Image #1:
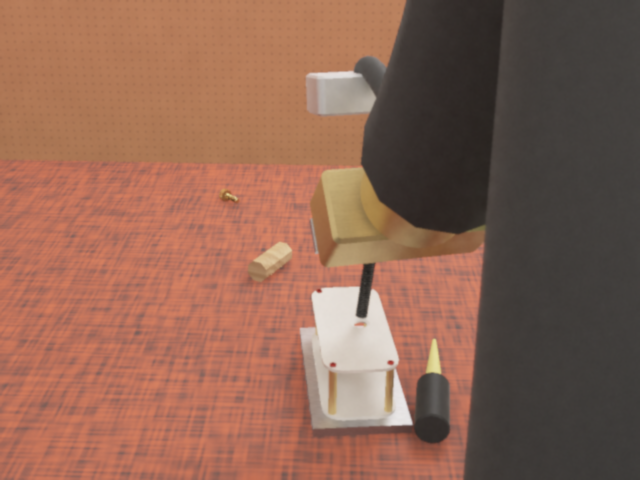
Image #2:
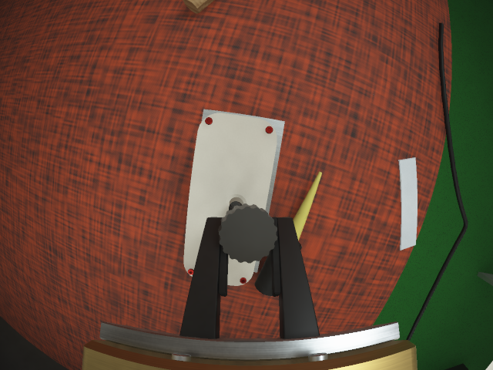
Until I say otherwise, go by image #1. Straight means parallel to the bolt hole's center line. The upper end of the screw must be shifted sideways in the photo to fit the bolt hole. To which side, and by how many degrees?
Left, 6°

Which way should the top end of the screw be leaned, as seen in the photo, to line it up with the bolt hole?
Left

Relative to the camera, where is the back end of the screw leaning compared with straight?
Away from the camera

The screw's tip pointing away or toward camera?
toward
